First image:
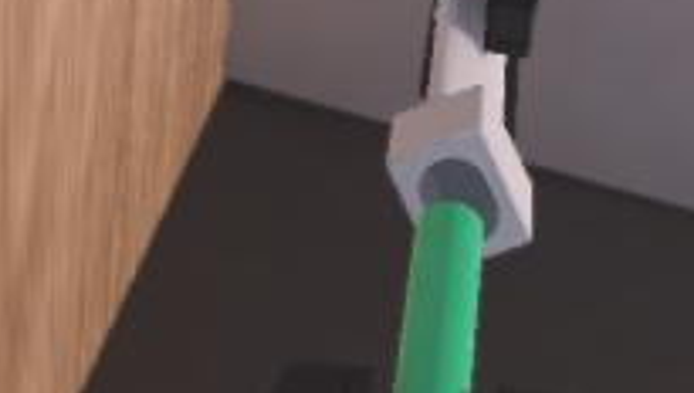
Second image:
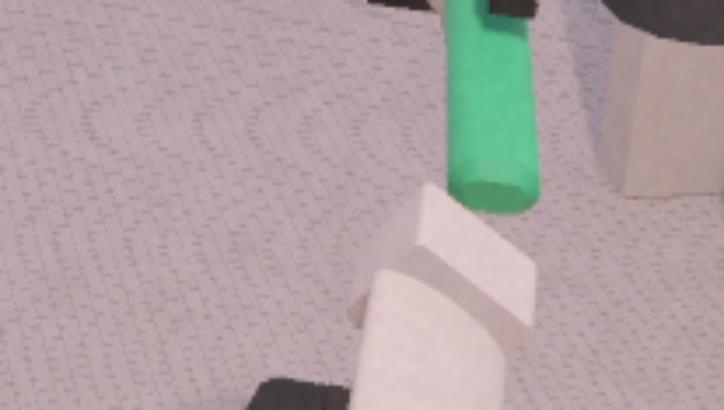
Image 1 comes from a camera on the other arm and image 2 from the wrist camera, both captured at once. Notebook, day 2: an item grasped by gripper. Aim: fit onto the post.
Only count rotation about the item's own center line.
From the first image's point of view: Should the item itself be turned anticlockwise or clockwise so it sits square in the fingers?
clockwise
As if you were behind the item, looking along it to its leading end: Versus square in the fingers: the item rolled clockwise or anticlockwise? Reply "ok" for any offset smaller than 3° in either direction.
clockwise
